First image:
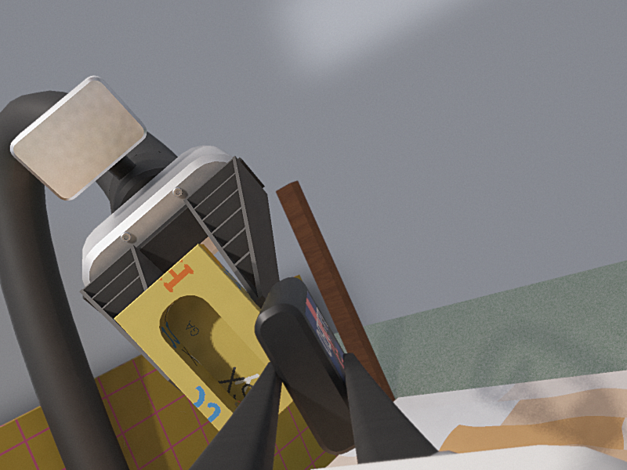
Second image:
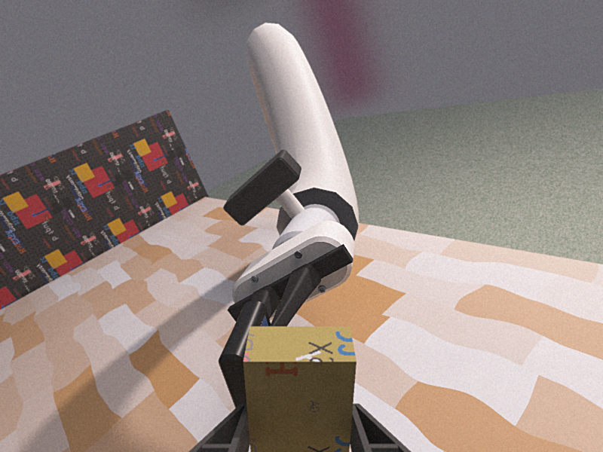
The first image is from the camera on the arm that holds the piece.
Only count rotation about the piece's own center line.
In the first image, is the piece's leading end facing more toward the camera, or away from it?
away

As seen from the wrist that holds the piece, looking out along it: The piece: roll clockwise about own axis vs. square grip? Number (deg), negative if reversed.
-23

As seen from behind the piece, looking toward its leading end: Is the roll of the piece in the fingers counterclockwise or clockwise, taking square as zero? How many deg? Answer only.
counterclockwise, 23 degrees
